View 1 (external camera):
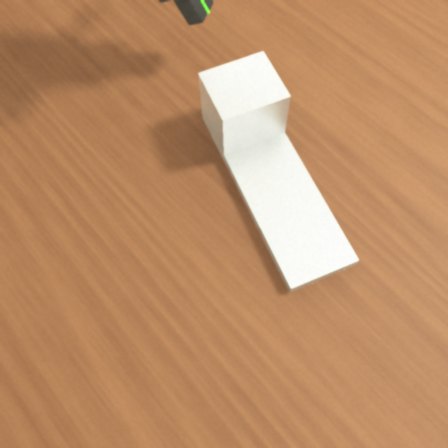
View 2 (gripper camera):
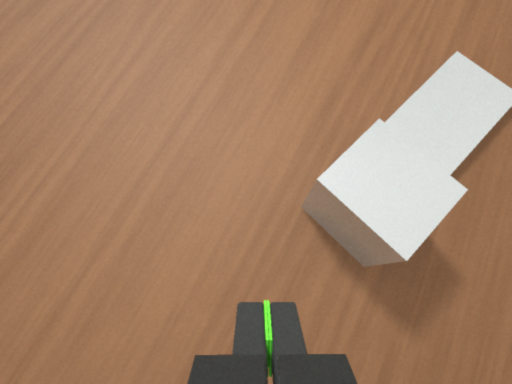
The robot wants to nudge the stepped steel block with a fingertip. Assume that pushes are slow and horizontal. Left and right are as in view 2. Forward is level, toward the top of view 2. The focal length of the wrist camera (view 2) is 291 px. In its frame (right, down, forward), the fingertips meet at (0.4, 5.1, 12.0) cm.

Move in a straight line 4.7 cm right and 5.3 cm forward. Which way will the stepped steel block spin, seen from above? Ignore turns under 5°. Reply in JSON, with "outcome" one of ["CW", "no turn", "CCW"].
{"outcome": "no turn"}

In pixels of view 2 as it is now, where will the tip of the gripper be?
(366, 193)
